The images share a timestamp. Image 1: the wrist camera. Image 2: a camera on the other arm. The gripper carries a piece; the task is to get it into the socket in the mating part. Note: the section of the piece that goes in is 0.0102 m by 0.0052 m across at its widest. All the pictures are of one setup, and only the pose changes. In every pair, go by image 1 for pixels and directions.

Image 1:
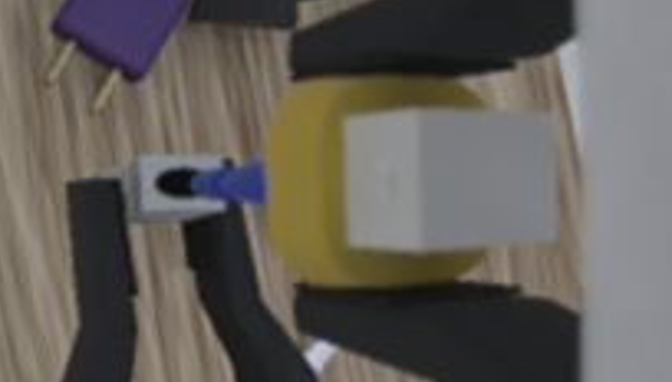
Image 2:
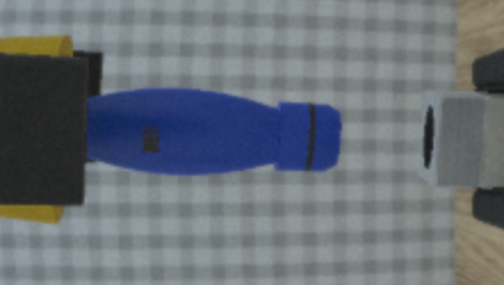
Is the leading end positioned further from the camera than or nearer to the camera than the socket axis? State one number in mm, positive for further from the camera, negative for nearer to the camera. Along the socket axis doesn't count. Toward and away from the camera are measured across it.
-0.7
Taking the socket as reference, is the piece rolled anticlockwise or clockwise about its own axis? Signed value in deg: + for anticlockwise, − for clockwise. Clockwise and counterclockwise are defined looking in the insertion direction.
+1
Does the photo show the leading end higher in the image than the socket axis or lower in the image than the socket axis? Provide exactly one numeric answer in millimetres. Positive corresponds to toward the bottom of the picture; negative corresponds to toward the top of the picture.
+1.8
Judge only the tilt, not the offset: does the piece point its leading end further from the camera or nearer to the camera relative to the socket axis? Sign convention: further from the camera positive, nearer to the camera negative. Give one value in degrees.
0
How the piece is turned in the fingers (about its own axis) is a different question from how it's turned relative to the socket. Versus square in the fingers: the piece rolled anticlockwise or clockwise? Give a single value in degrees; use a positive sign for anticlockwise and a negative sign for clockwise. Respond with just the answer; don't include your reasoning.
0
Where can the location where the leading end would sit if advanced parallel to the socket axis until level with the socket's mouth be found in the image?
[183, 194]

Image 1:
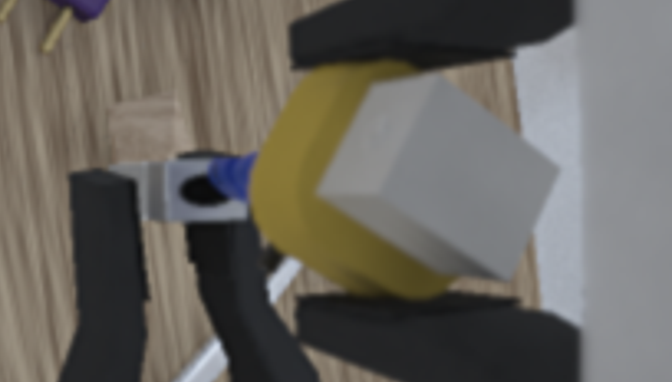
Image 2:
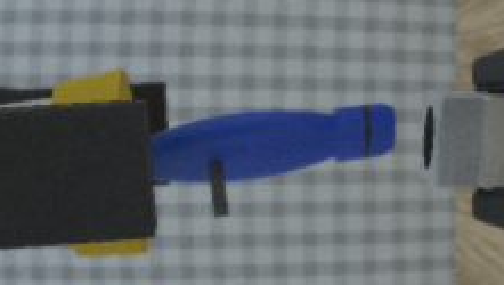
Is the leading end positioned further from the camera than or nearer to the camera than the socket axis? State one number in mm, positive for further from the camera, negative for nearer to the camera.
+1.0
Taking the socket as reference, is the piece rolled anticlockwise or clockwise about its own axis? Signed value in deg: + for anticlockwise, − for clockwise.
-32
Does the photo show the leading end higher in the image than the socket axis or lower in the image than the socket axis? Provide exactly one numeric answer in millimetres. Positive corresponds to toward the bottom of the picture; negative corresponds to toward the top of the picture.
-1.3
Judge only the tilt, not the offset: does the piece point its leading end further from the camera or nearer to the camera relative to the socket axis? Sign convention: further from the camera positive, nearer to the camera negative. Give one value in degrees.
+8
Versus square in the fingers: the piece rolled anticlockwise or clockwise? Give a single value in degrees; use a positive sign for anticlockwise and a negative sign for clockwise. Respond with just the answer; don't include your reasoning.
-32
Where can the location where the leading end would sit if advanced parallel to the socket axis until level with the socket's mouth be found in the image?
[214, 181]

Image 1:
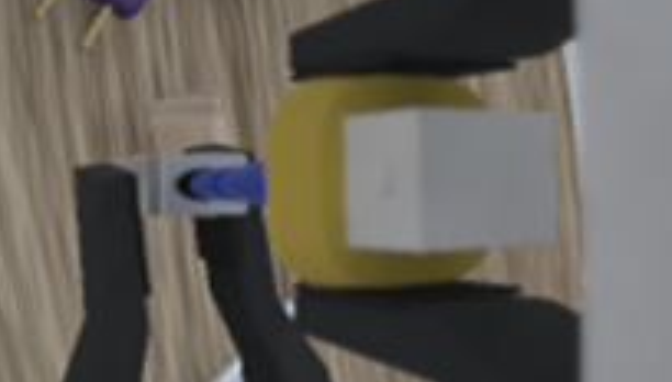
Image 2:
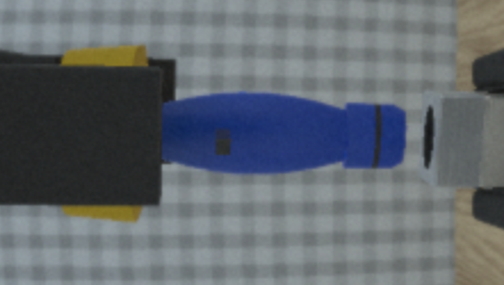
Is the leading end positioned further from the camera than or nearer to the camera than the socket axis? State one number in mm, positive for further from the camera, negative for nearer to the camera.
0.0
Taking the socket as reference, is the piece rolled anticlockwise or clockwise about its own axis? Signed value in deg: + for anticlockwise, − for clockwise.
0
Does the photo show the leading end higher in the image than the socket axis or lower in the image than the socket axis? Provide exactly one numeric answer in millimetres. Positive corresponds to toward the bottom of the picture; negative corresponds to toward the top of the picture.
0.0
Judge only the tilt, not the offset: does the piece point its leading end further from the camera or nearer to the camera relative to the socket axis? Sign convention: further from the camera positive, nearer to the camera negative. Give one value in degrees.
0
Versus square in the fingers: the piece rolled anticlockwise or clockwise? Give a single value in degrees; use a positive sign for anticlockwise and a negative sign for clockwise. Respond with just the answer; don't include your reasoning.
0
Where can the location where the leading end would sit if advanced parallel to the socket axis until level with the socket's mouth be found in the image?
[206, 184]
